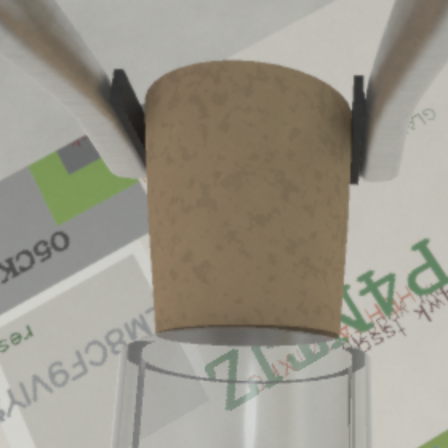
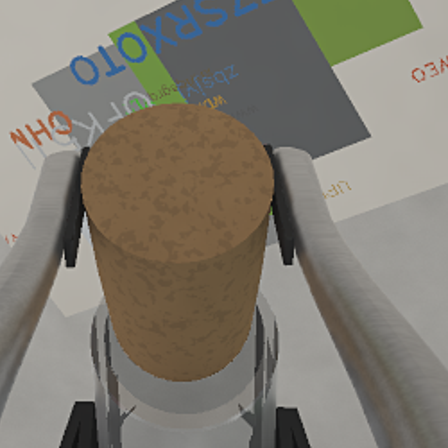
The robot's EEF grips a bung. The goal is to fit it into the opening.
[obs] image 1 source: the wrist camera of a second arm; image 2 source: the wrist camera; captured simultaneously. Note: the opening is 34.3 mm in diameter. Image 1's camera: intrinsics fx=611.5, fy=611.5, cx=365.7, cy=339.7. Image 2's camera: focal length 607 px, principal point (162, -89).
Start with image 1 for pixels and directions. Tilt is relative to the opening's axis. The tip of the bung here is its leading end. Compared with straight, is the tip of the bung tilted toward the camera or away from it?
The tip is tilted 8.4° away from the camera.
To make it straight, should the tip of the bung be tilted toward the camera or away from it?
The tip should be tilted 8.4° toward the camera.
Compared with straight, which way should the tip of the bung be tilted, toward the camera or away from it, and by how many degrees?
Toward the camera, 8.4°
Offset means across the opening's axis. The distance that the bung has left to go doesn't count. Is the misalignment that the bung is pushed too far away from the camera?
Yes
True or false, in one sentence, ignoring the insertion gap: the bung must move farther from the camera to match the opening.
False, it must not move farther from the camera.
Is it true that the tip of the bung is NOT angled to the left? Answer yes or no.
yes
